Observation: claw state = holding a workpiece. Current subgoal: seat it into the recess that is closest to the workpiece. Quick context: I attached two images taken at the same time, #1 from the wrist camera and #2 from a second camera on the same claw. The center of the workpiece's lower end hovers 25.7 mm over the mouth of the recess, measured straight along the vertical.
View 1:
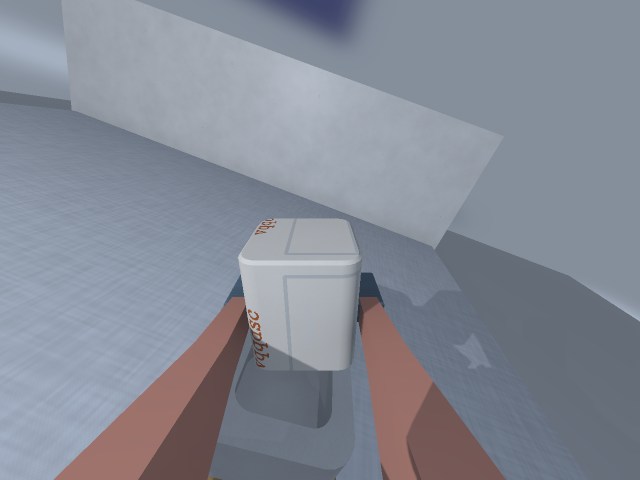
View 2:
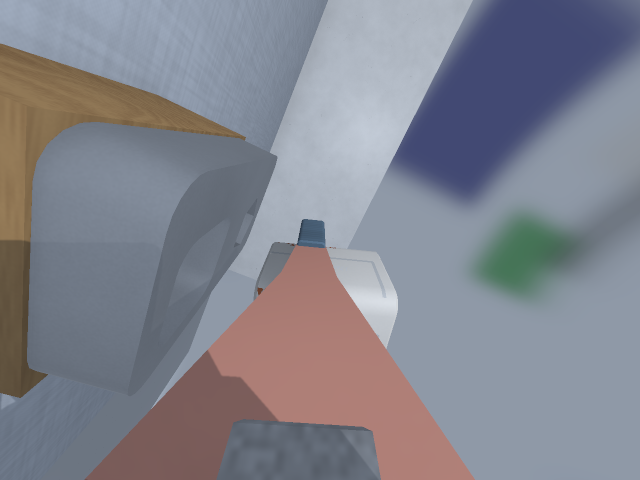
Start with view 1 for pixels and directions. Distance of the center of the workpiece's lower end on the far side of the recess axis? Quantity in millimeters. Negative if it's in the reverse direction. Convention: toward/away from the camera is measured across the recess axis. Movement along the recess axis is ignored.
0.0
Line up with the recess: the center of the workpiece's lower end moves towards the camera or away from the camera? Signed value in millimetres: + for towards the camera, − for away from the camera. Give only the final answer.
0.0
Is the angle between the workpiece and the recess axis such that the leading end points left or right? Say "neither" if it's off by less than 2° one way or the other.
Right
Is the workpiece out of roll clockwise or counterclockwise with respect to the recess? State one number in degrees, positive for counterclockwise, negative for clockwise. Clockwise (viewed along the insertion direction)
+3.4
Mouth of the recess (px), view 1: (290, 370)
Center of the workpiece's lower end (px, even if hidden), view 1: (306, 332)
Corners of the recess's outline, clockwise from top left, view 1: (259, 324), (332, 346), (331, 433), (227, 406)
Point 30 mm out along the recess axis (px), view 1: (309, 325)
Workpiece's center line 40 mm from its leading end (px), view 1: (303, 247)
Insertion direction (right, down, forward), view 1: [-0.32, 0.86, 0.41]
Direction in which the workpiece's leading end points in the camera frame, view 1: [0.00, 0.91, 0.42]
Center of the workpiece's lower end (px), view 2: (264, 298)
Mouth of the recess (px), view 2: (199, 274)
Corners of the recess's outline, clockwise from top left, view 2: (183, 251), (234, 211), (208, 287), (153, 359)
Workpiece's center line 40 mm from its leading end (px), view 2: (365, 307)
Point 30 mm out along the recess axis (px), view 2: (275, 302)
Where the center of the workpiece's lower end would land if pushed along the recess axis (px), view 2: (199, 274)
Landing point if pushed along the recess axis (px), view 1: (289, 370)
